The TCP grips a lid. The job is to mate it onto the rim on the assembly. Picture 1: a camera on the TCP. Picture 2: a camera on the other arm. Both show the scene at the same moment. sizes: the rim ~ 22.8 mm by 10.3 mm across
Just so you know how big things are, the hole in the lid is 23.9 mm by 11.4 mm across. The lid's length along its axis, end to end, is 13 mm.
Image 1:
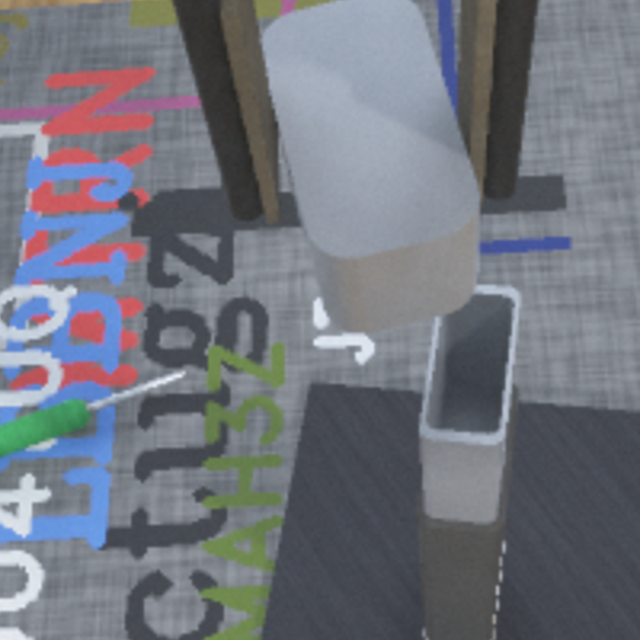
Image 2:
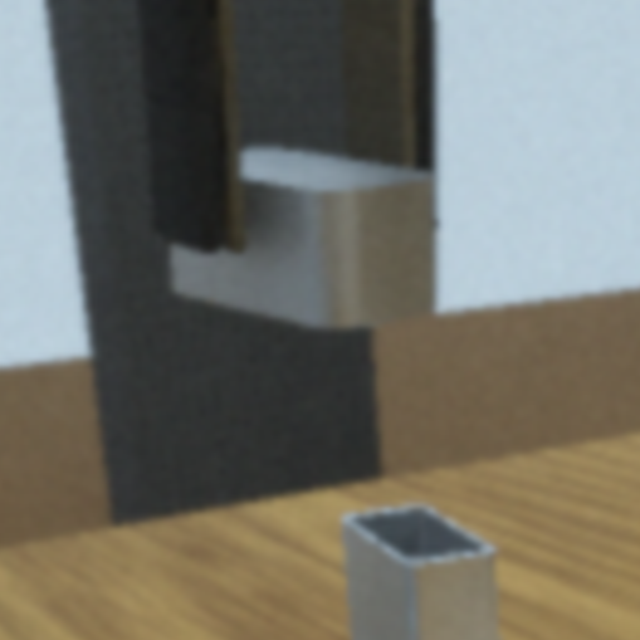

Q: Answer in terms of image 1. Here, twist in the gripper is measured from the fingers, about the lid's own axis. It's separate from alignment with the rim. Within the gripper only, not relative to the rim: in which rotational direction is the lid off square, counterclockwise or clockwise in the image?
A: Counterclockwise
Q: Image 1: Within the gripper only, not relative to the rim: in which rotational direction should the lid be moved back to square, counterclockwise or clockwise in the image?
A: Clockwise
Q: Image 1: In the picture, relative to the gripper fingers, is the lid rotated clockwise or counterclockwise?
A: It's rotated counterclockwise.
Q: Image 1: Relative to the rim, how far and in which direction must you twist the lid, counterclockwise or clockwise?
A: Twist it 22° clockwise.
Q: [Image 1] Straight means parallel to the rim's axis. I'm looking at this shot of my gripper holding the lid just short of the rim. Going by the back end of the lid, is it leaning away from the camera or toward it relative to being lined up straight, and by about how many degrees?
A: Toward the camera, 4°
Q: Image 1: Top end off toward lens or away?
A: toward
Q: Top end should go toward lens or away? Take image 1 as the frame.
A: away
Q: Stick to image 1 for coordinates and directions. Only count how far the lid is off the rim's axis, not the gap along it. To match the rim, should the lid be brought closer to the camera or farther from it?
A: Closer
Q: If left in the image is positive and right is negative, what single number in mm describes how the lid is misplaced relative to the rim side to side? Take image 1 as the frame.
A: +10 mm
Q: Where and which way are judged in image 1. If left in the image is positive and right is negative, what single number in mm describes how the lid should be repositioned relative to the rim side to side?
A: -10 mm
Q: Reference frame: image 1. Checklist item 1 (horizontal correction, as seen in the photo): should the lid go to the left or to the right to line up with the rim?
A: Right
